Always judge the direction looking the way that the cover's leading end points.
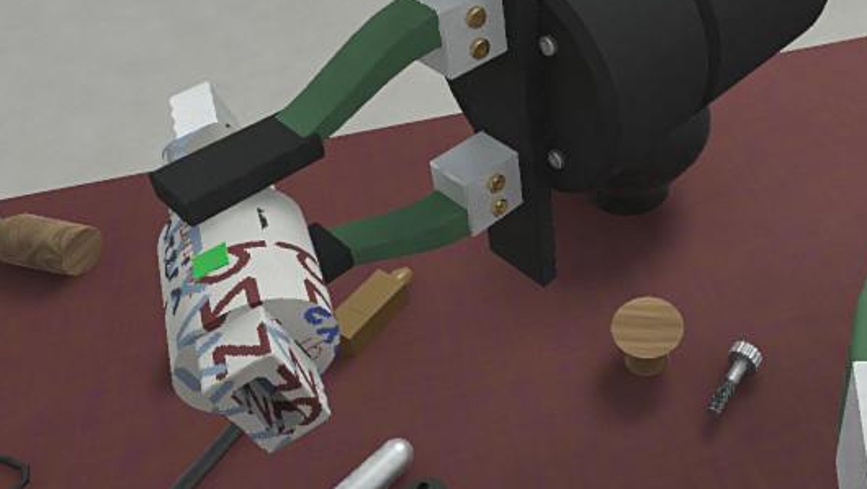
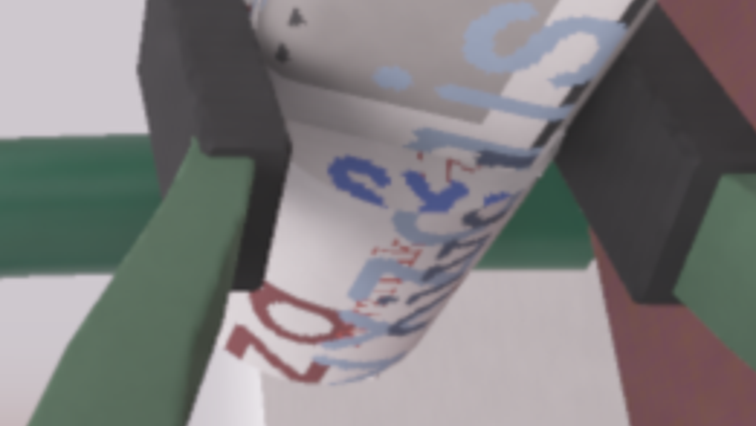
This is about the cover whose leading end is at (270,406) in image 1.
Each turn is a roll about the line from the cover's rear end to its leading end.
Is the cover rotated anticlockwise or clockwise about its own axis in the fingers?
Clockwise
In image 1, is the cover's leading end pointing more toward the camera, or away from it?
Toward
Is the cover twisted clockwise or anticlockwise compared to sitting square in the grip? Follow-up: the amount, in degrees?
Clockwise, 14°
